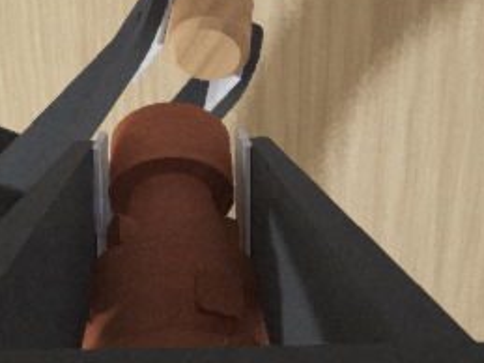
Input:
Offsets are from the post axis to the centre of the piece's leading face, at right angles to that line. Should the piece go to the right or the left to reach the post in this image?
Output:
The right
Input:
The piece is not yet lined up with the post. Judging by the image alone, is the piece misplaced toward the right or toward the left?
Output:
Toward the left
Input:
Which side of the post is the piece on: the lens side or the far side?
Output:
the far side
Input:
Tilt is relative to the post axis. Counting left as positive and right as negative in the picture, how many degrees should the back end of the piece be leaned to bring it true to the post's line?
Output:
7°
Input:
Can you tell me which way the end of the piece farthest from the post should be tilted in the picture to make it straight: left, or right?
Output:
Left
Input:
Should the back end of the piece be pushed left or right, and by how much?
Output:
Left, 7°
